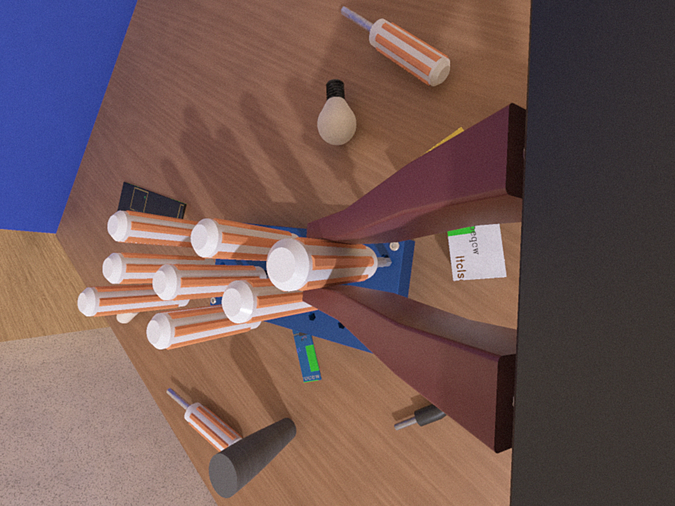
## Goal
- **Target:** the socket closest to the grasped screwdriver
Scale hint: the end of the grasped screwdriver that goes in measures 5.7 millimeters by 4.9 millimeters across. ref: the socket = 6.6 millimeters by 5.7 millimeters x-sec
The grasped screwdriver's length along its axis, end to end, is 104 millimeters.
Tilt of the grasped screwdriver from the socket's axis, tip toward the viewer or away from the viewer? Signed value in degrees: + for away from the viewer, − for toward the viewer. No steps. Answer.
1
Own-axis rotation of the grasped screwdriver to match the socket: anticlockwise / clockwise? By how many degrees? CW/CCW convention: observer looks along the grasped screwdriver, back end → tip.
Unclear from this view: somewhere between 26° clockwise and 2° anticlockwise. A closer look or another angle would help.
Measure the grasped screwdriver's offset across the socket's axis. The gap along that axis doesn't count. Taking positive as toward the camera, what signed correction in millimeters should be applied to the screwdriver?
-3.2 mm
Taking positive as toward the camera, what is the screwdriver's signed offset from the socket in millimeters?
+3.2 mm
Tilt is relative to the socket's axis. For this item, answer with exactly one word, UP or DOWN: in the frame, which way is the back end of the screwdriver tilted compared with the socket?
DOWN
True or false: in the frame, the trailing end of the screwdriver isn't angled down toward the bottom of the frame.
False
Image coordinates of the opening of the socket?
[384, 259]
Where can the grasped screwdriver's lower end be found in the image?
[387, 261]
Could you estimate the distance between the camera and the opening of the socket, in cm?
19.4 cm
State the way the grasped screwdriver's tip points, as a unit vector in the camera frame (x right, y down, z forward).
[0.46, 0.02, 0.89]
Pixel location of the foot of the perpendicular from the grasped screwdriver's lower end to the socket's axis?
[382, 258]
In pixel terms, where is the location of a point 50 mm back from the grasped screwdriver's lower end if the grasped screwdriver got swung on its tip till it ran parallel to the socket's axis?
[351, 259]
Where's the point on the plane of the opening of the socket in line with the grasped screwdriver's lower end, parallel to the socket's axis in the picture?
[389, 262]
